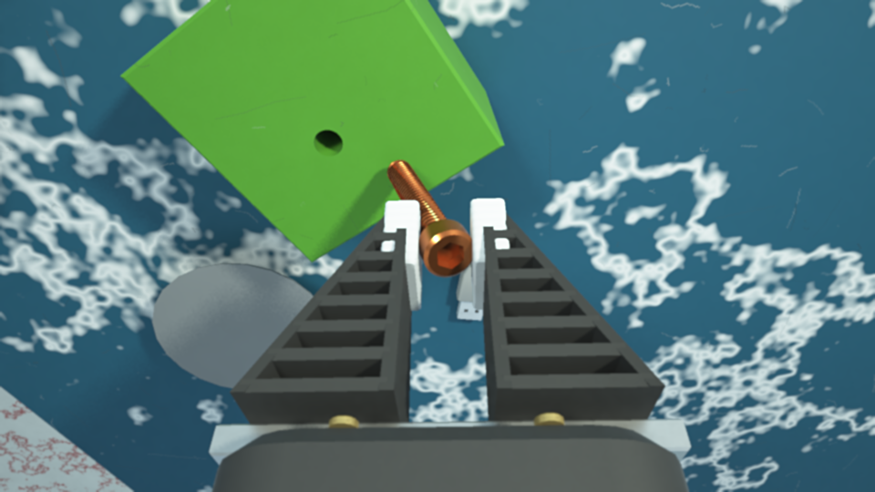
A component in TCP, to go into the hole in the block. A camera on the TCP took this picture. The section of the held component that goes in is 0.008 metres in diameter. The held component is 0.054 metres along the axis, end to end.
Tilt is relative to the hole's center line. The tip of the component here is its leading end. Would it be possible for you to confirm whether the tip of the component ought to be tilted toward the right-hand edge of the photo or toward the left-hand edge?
It ought to be tilted toward the right-hand edge.
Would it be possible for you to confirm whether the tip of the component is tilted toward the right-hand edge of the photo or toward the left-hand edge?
It is tilted toward the left-hand edge.
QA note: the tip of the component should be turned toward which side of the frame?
Right
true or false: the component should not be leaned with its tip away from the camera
true
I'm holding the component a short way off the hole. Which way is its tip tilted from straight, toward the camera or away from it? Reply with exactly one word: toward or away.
away
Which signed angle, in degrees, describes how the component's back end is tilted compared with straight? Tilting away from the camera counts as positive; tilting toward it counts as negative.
-8°
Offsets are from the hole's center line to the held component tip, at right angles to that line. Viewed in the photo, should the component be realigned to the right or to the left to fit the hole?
Left
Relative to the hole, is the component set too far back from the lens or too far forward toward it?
Too far back from the lens, 4.1 mm.
